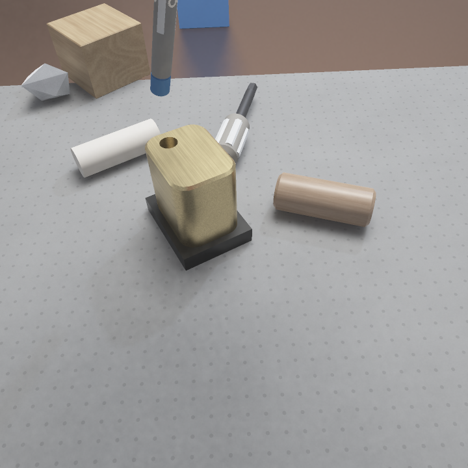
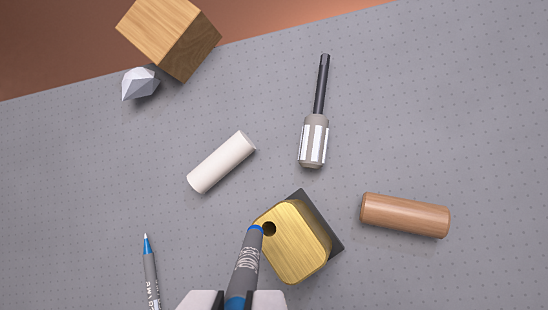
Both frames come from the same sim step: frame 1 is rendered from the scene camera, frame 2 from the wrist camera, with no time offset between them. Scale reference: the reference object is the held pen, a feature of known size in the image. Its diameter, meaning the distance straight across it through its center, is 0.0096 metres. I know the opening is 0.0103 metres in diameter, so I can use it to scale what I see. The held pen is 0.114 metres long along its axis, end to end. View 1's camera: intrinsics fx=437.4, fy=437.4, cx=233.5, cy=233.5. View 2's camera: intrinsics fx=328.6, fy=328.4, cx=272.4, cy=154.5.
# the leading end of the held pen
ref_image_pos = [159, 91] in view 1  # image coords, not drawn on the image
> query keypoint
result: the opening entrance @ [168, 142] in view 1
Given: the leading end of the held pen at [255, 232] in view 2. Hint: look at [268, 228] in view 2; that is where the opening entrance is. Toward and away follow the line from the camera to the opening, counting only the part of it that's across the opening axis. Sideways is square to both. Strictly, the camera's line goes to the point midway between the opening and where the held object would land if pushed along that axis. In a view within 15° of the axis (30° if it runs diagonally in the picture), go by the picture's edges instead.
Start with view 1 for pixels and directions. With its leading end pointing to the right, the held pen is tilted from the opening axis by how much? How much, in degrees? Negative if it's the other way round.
-11

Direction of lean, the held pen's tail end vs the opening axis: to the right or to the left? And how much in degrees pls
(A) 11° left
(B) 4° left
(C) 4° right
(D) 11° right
D

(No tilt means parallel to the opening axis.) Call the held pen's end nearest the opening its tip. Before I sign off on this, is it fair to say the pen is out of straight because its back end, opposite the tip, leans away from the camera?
No

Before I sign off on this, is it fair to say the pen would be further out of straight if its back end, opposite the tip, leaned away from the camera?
No
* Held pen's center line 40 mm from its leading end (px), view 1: [164, 16]
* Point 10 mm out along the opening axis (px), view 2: [265, 230]
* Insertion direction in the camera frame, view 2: [0.23, 0.12, 0.97]
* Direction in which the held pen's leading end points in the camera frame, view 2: [0.00, 0.00, 1.00]
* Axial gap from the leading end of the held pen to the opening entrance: 31 mm
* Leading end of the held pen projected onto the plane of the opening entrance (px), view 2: [268, 227]
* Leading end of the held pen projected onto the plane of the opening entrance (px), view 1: [168, 141]
